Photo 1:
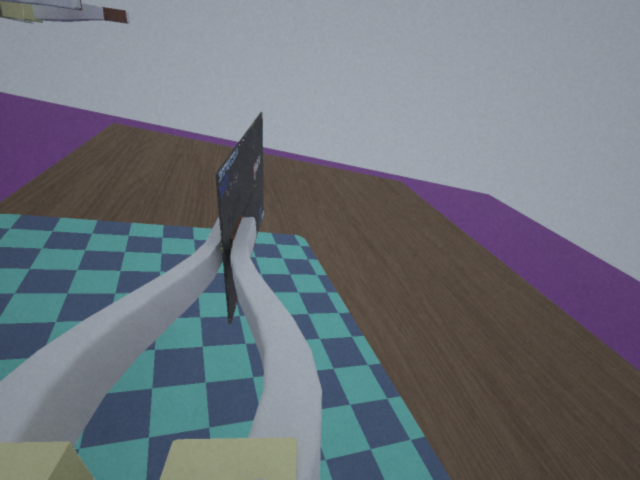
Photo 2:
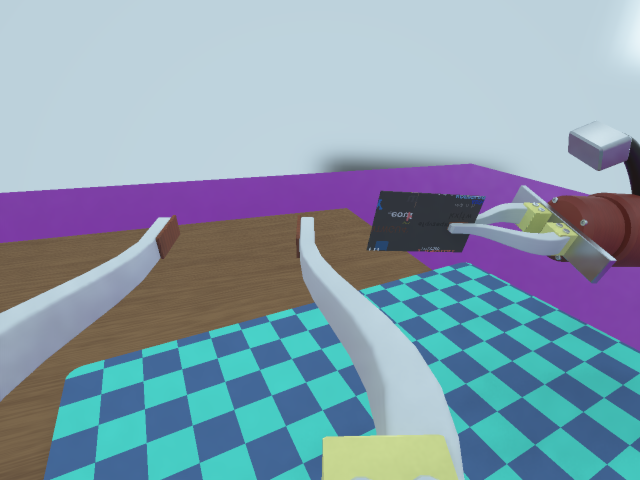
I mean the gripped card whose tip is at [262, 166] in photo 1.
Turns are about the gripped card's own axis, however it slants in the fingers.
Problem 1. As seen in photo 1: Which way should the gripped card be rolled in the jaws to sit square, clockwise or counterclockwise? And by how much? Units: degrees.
counterclockwise, 4°
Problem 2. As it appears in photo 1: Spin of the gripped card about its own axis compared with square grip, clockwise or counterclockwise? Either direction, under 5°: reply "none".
none
